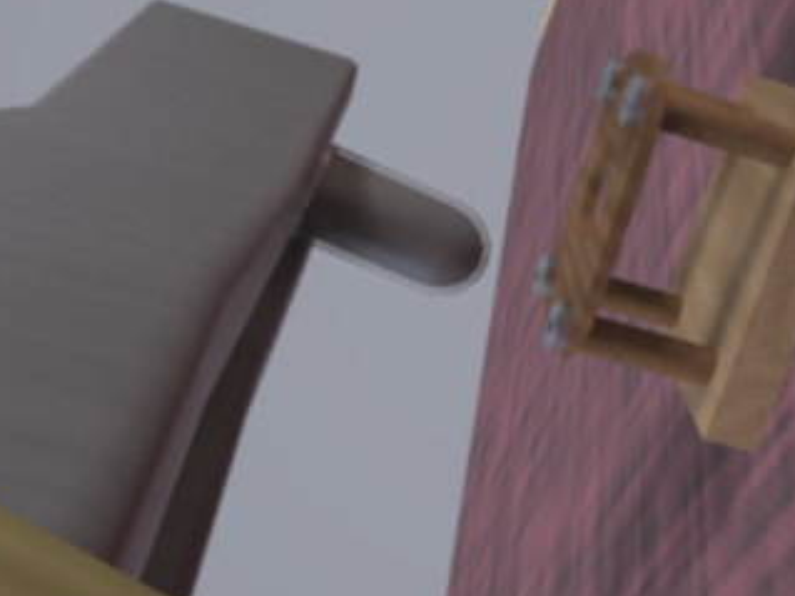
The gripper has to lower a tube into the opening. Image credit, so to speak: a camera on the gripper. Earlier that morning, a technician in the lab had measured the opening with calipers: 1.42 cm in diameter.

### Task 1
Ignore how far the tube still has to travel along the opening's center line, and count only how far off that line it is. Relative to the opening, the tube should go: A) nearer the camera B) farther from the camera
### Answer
B
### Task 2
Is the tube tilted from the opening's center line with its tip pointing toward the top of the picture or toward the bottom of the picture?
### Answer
Down
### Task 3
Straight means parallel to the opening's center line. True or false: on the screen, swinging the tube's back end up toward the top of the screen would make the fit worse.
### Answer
True
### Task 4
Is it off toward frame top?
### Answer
No
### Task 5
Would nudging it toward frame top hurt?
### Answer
No
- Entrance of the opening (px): [595, 191]
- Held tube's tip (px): [485, 266]
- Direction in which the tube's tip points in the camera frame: [0.89, 0.41, 0.17]
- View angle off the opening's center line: 79°
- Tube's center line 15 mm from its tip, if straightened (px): [363, 232]
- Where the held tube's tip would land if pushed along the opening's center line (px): [579, 293]
